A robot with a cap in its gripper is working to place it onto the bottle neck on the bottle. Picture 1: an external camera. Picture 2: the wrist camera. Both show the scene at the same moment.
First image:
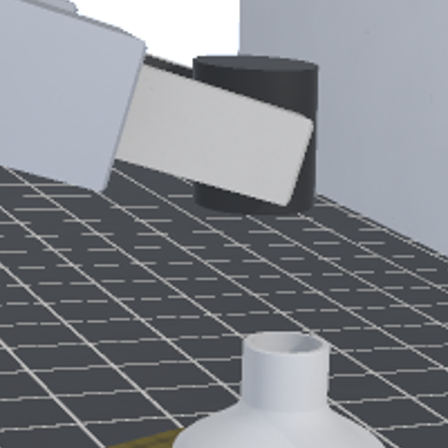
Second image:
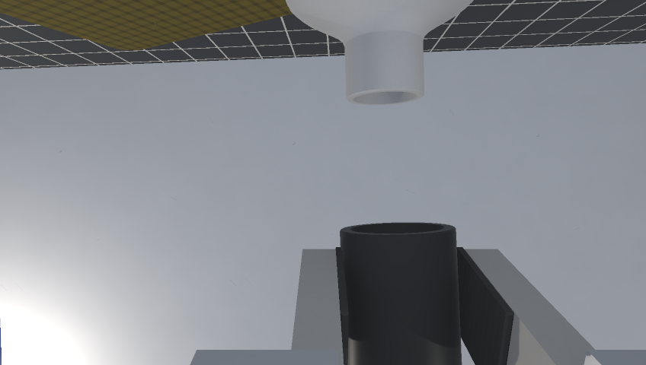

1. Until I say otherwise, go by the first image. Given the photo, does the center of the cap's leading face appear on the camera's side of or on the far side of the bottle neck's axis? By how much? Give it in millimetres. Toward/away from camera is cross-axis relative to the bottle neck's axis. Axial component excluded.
Camera's side, 2.8 mm

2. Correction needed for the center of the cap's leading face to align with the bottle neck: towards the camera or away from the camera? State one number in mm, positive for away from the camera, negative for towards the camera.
2.8

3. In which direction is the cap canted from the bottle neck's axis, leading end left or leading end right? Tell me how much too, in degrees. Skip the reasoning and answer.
Right, 1.4 degrees

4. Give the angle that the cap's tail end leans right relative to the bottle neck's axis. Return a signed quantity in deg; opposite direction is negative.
-1.4
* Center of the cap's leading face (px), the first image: [254, 203]
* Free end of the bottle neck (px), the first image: [286, 342]
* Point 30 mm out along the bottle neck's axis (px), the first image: [293, 208]
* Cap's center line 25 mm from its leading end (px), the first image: [256, 84]
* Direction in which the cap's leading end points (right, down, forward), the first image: [-0.08, 0.94, 0.32]
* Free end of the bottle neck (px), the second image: [384, 98]
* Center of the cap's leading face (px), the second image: [396, 227]
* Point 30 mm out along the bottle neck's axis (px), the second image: [388, 219]
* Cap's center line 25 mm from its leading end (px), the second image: [401, 338]
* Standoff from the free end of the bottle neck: 31.0 mm
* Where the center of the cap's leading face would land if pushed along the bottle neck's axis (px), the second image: [392, 90]
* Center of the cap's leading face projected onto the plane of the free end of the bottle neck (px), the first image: [248, 343]

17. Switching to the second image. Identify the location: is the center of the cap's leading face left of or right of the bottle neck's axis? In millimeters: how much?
Right, 1.9 mm

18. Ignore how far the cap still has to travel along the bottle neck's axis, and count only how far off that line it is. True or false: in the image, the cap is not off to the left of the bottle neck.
True
